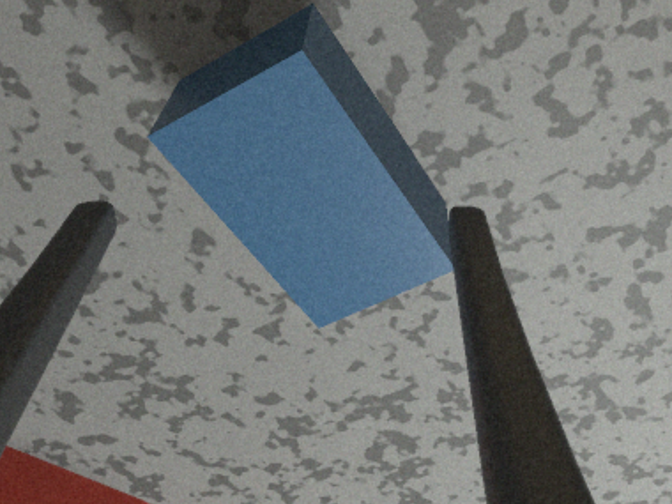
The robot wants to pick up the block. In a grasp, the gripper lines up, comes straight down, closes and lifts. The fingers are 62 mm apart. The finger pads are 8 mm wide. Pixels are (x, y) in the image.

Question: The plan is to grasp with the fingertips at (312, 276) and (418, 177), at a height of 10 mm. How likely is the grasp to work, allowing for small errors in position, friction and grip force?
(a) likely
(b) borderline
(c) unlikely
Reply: b
